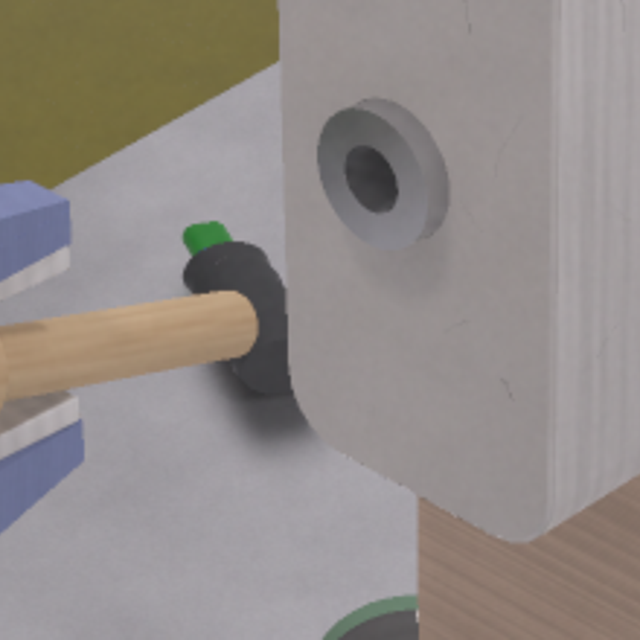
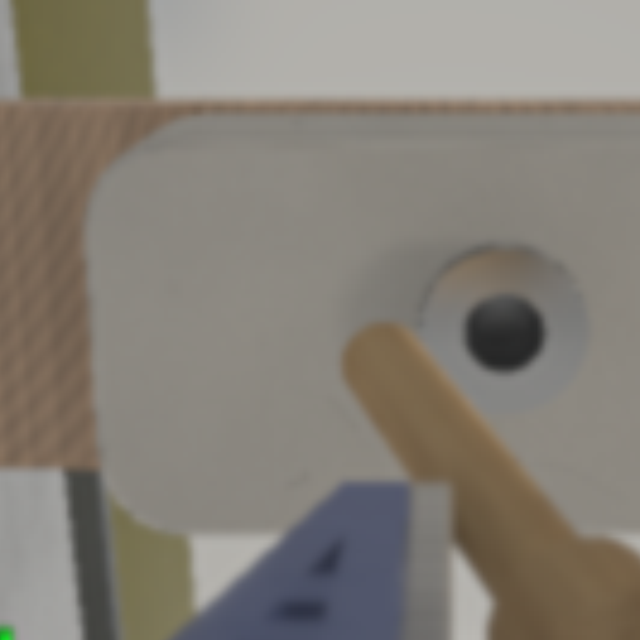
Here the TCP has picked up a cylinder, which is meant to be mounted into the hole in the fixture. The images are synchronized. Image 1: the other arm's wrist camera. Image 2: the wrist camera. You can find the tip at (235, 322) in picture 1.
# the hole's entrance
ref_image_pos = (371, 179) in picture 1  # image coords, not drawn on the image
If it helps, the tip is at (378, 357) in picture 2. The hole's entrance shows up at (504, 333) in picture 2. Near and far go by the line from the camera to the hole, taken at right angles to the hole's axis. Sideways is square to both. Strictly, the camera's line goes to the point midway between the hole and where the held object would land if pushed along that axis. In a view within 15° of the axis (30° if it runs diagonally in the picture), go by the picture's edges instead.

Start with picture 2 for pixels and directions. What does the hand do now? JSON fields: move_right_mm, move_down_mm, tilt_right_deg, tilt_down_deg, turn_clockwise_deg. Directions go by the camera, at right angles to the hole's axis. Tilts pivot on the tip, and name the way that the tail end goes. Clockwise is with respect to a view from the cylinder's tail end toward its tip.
{"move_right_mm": 10.0, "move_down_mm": 2.3, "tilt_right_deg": -19, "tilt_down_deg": -8, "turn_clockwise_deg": 0}
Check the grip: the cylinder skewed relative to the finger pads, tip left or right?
Left
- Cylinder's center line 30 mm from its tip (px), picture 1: (29, 358)
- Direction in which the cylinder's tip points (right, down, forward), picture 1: [0.66, 0.04, 0.75]
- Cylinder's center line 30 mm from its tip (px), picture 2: (519, 545)
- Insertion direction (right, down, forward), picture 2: [0.00, -0.28, 0.96]
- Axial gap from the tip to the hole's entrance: 16.4 mm
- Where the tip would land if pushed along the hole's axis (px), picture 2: (386, 307)
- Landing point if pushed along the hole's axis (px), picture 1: (355, 263)
